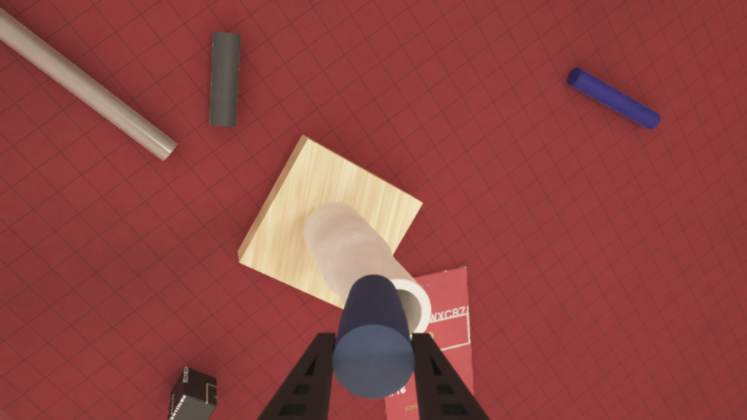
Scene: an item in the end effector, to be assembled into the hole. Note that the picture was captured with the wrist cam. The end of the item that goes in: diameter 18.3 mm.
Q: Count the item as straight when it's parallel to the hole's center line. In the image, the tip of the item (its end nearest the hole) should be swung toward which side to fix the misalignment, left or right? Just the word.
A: left
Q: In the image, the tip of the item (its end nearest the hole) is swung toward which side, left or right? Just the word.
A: right
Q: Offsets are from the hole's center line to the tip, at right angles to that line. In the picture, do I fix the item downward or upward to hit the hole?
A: Fix it downward in the picture.
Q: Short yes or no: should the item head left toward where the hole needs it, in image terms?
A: No
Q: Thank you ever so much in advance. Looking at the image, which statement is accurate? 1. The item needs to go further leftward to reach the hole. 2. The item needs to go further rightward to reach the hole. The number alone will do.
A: 2
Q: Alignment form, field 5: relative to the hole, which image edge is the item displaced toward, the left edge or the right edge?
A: Left edge
